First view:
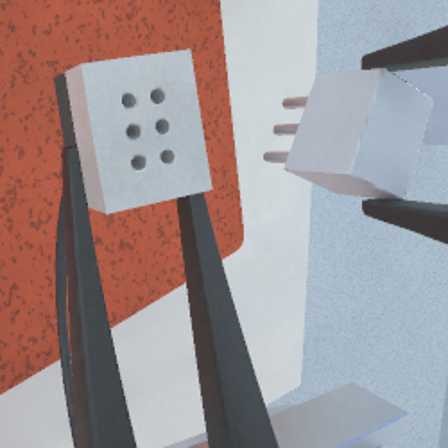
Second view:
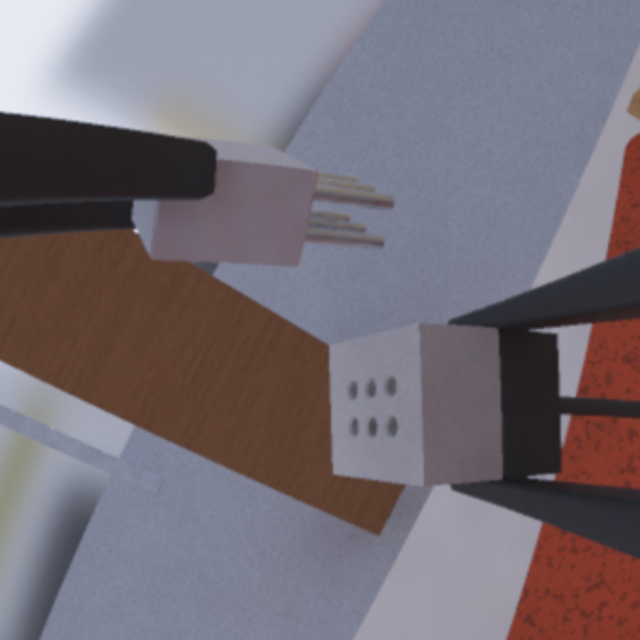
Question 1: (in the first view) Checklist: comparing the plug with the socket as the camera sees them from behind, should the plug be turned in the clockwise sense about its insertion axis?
No

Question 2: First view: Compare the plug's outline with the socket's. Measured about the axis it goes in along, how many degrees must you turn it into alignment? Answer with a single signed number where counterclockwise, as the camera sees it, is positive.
+32 degrees

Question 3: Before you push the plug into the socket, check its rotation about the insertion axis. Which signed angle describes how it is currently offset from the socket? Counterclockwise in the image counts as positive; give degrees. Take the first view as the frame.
-32°

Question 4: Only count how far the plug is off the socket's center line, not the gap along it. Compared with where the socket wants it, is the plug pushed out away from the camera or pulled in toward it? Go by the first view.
Pushed out

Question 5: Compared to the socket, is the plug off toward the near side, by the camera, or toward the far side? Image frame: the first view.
Toward the far side, 25.3 mm.

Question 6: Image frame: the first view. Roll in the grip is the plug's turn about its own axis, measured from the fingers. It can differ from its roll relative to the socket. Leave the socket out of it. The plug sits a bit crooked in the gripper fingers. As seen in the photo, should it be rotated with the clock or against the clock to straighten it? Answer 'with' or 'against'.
against

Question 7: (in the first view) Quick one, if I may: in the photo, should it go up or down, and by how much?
Up, 1.8 mm

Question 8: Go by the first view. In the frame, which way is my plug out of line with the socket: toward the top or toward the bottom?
bottom

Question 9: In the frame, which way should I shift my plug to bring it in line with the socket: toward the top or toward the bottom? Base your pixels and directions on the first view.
top
